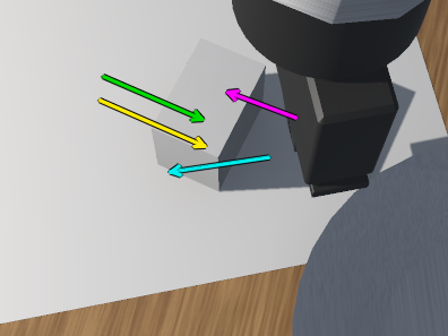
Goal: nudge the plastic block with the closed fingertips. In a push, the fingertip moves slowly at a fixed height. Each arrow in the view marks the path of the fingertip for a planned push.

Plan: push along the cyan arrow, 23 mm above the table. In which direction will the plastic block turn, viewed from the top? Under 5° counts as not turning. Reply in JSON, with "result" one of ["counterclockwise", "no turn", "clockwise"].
{"result": "clockwise"}
